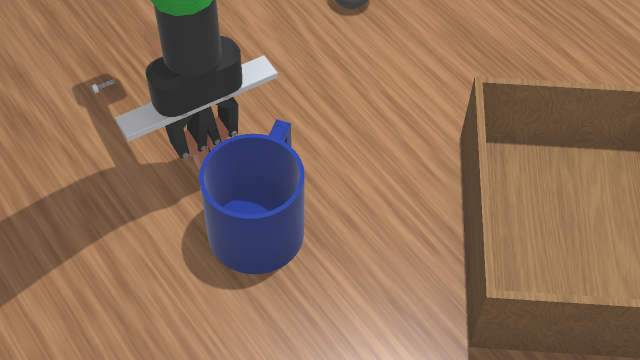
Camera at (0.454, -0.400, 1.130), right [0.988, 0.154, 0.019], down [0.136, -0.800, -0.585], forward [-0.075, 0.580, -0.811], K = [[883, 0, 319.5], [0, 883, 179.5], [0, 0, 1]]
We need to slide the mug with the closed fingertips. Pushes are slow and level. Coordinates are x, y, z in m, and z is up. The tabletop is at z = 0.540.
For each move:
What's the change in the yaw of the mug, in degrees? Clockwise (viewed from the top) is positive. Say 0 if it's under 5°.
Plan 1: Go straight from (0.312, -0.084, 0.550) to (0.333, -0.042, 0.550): 16
